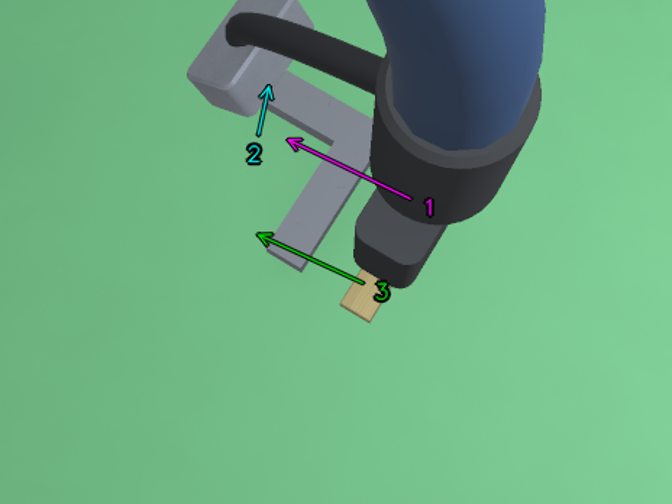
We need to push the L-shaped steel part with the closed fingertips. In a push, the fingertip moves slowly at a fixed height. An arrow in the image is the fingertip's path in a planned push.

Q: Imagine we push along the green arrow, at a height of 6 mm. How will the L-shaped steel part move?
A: It slides, and turns clockwise by about 25° (seen from above).
